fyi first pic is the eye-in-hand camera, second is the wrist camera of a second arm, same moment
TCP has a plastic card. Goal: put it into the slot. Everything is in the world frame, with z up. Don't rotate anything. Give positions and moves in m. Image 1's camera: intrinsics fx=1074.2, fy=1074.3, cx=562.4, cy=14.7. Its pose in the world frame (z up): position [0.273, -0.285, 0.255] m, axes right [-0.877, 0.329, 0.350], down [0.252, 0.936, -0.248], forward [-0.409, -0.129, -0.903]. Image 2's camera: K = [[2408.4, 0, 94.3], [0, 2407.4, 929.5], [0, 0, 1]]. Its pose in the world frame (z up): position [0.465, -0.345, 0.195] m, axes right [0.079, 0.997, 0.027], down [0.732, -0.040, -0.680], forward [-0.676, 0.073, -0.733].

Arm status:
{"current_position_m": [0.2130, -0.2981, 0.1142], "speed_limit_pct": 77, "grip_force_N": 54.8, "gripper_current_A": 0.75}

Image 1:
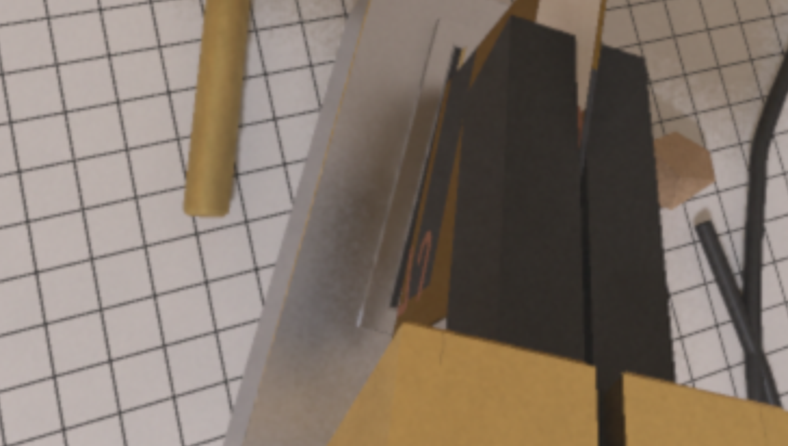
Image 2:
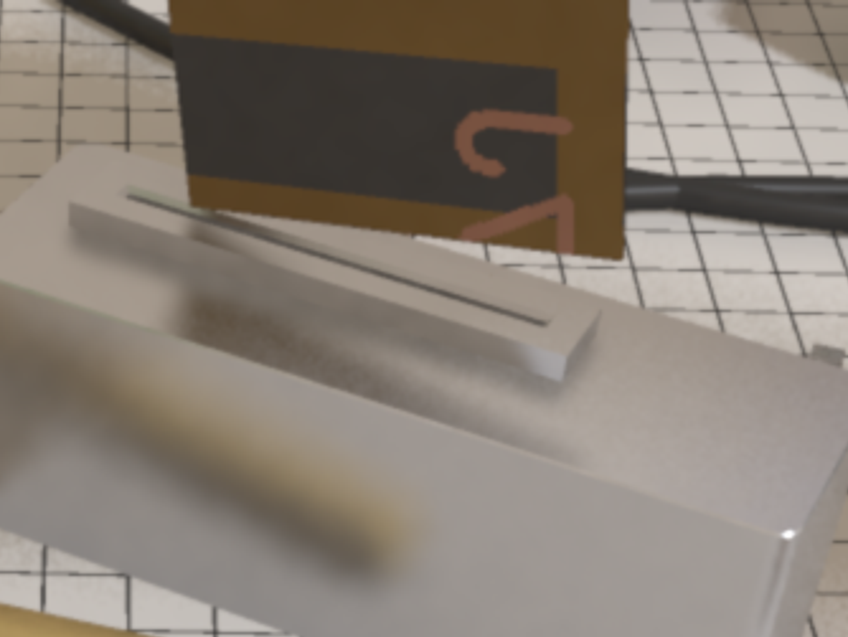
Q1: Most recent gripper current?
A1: 0.75 A

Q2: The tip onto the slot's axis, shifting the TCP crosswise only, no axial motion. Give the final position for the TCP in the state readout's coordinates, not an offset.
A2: [0.2078, -0.3048, 0.1142]
